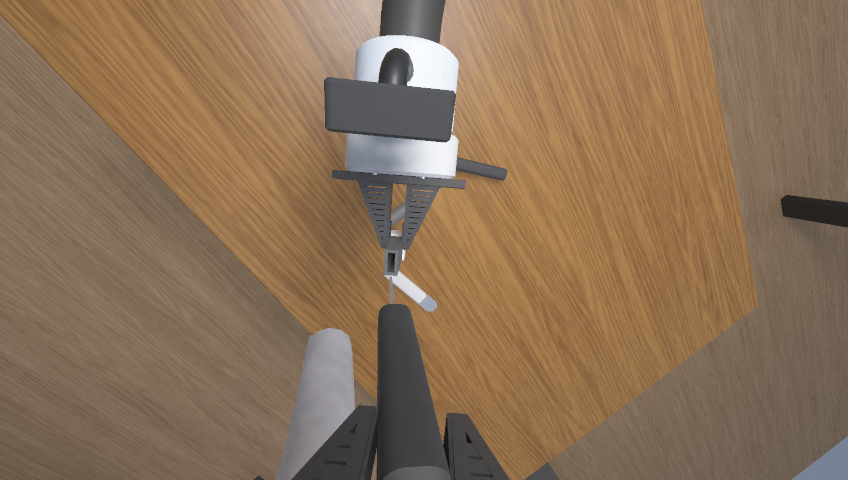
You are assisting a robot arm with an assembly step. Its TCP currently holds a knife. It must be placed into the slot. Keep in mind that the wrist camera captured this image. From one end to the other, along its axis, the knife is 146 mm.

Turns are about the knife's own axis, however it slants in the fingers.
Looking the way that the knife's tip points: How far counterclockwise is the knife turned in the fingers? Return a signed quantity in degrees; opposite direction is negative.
0
